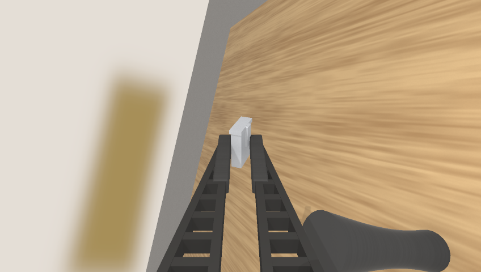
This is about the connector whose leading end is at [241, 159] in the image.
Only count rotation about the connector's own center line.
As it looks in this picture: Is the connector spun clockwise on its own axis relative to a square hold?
Yes
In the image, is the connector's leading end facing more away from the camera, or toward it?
Away
